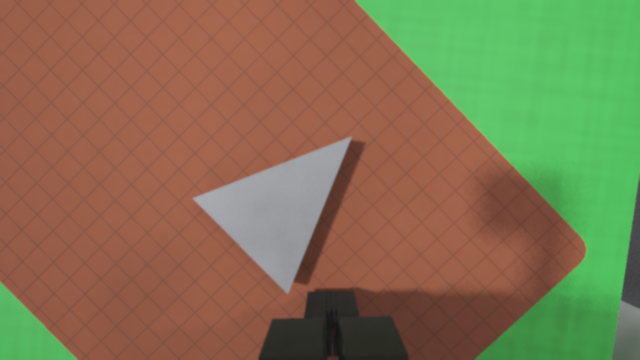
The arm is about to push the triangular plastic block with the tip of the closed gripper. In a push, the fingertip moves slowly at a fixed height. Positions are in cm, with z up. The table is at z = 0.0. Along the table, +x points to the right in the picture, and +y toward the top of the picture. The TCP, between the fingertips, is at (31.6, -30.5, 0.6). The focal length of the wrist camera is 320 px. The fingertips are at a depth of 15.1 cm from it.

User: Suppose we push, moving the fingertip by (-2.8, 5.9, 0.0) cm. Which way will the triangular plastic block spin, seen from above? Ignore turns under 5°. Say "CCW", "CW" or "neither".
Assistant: CW

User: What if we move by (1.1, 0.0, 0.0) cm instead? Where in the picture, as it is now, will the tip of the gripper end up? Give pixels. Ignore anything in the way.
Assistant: (353, 311)

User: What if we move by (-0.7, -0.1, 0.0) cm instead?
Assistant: (316, 312)
